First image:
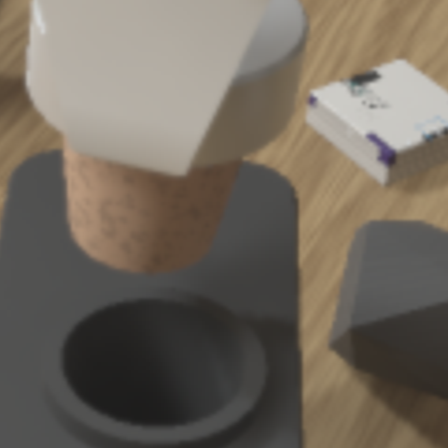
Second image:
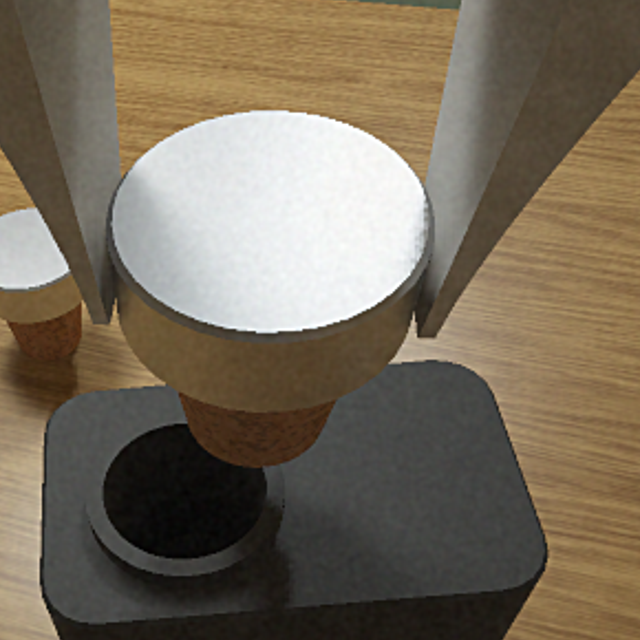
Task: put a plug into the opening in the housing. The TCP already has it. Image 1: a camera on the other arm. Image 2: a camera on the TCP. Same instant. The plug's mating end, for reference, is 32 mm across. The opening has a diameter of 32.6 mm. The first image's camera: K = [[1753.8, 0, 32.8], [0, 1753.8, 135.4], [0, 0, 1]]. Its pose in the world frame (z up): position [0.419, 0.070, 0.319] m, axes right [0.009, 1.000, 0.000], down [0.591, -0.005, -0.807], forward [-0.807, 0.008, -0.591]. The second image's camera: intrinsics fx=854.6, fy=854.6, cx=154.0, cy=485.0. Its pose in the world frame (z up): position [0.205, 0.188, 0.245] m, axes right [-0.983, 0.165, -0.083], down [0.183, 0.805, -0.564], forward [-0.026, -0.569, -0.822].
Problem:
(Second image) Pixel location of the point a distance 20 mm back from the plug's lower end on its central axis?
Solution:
(260, 335)
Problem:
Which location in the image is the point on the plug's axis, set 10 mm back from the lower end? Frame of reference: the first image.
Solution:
(147, 181)
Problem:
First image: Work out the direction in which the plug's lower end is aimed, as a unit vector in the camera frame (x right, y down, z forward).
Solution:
[-0.07, 0.81, 0.58]
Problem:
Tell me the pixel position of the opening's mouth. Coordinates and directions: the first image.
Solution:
(153, 360)
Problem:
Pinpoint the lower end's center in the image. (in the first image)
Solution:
(141, 226)
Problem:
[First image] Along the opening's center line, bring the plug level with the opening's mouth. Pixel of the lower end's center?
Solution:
(138, 305)
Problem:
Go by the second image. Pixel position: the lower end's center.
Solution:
(255, 408)
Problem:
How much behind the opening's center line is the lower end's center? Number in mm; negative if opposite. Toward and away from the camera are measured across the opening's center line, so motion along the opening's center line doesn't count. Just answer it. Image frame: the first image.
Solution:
14.3
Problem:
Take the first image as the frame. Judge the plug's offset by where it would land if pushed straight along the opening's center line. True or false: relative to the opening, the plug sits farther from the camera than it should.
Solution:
True
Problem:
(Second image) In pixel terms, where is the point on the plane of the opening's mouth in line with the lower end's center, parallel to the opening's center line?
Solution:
(254, 466)
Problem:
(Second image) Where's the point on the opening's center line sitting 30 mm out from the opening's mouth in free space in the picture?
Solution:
(174, 387)
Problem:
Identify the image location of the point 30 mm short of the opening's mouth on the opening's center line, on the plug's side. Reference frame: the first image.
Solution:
(160, 227)
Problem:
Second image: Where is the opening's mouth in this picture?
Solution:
(184, 487)
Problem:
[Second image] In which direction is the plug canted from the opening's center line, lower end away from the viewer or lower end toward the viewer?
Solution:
Away
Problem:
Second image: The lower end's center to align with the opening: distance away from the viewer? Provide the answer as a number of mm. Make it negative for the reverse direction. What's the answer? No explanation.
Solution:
-4.4
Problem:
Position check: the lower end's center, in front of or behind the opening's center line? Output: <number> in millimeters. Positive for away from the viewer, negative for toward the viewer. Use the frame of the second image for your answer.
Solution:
4.4
